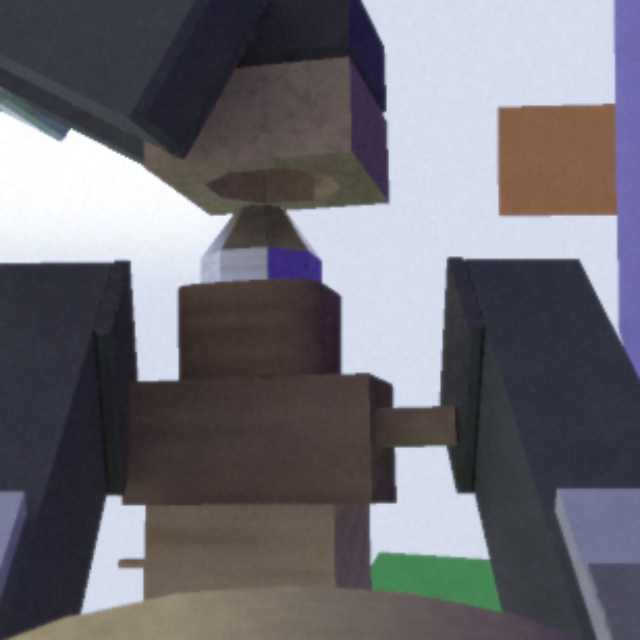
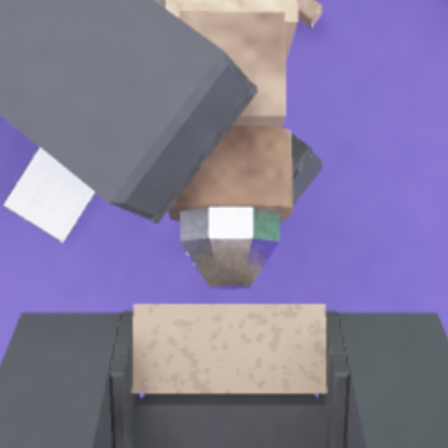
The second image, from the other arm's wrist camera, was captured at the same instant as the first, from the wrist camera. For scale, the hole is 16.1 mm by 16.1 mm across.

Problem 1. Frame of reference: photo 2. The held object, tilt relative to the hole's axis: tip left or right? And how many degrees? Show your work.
Tip at [229, 287]
30 mm back along its center line: [229, 82]
If it were straight, that would be at [229, 82]
The difference has a component of 0.0 px left
At about 6.84 px/mm, that's 0.0 / 6.84 = 0.0 mm
Its back end leans asin(0.0 / 30) = 0° that way
=> 0°
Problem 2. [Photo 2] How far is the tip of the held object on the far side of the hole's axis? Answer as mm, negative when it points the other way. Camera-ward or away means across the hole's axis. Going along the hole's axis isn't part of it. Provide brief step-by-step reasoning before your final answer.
Photo 2: tip at [229, 287], hole at [229, 309]
Photo 1: tip at [261, 210], hole at [273, 186]
Let g be the gap along the axis, d the offset away from photo 2's camera, and s the offset to the right in photo 2
s ≈ 0.0 mm
In photo 2 it looks 3.0 mm out along the axis: 1.0 g - 0.05 d = 3.0
In photo 1 it looks -1.6 mm across the axis (right is positive): 0.96 d + 0.26 s = -1.6
Solving: g = 2.9 mm, d = -1.7 mm
=> -1.7
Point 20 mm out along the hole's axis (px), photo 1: [274, 345]
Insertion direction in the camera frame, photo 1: [-0.01, -0.96, 0.27]
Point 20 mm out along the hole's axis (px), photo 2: [229, 171]
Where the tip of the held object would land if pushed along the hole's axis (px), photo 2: [229, 308]
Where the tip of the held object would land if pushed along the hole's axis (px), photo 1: [261, 187]
